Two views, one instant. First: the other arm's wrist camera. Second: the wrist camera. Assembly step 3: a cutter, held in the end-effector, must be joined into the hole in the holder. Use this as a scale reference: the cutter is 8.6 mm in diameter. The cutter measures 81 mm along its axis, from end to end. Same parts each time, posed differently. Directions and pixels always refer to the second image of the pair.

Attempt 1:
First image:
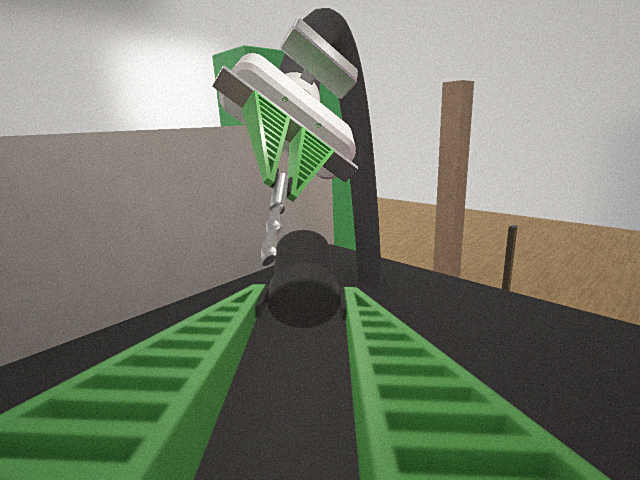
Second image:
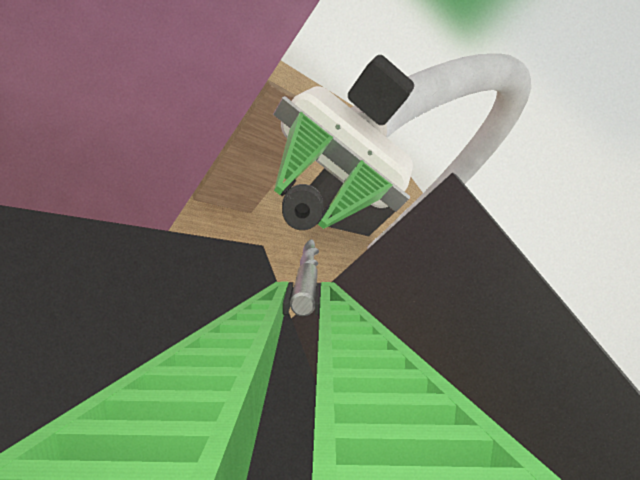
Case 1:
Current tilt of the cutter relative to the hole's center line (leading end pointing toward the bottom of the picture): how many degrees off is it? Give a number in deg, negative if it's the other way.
0

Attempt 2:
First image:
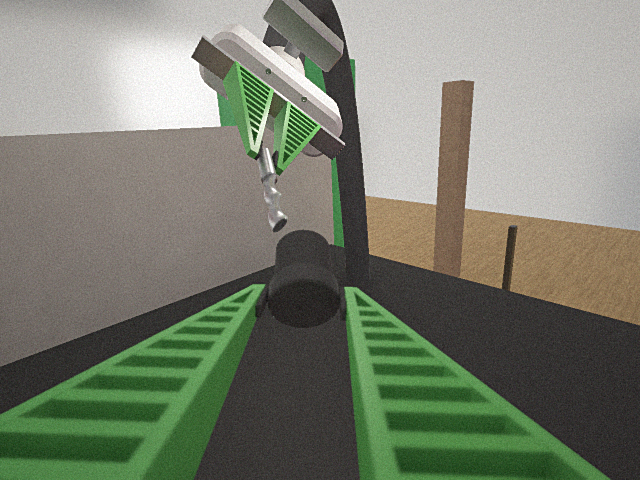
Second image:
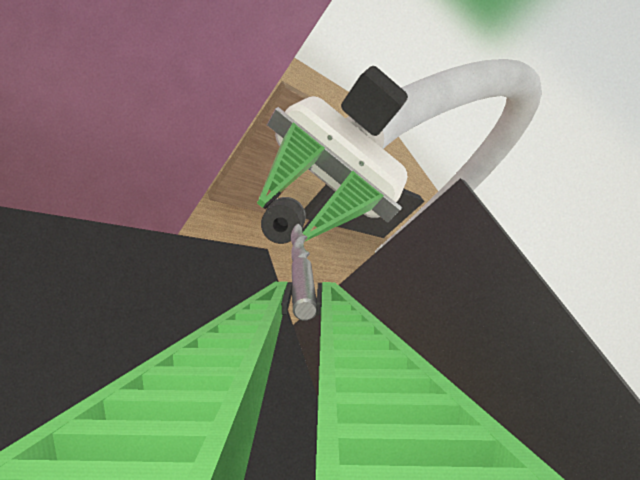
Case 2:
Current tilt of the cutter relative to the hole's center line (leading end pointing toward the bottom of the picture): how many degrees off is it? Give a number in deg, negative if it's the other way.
-8

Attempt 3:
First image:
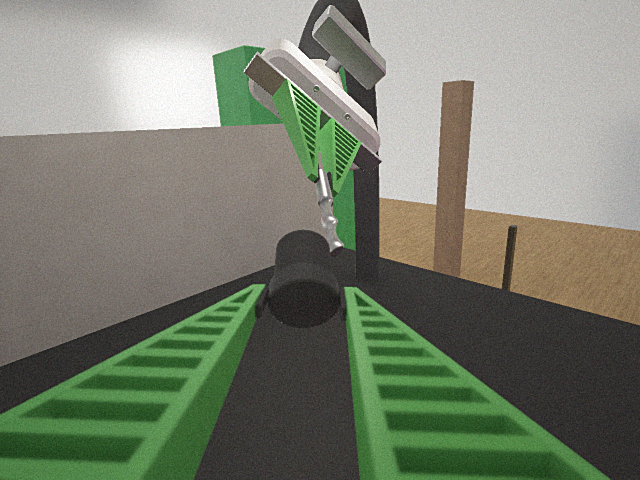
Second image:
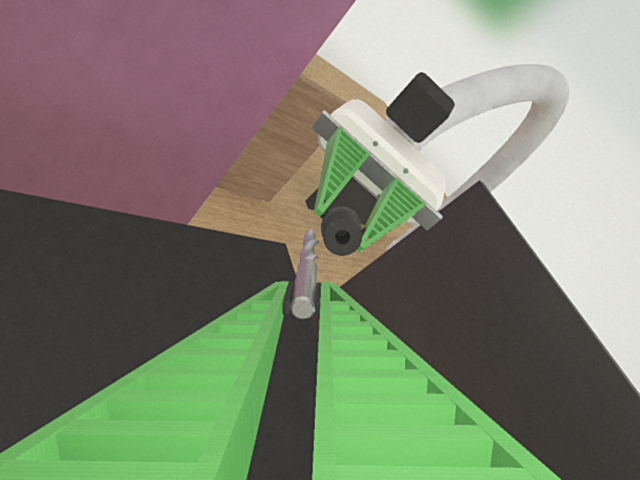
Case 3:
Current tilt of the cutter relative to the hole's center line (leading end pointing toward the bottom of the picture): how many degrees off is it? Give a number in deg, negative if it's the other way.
-3

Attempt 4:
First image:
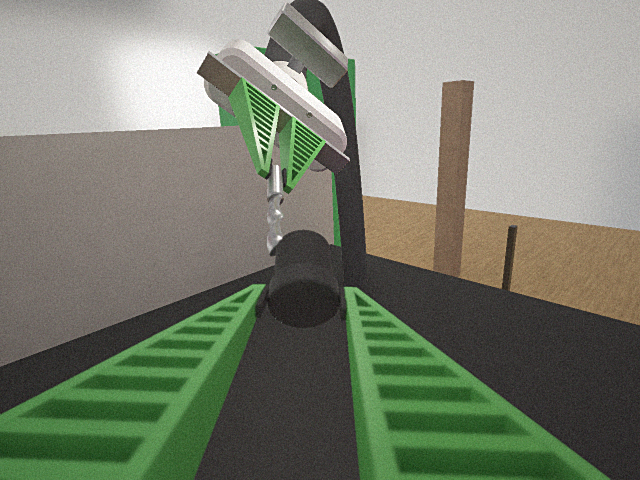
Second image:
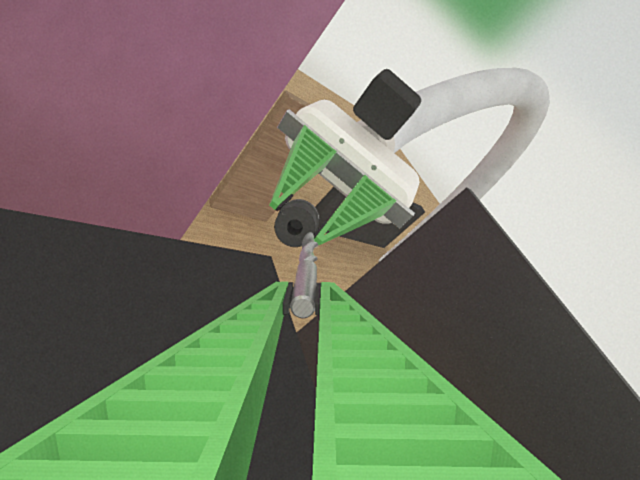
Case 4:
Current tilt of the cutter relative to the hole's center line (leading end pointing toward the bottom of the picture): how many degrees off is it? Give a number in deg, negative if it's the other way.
-5
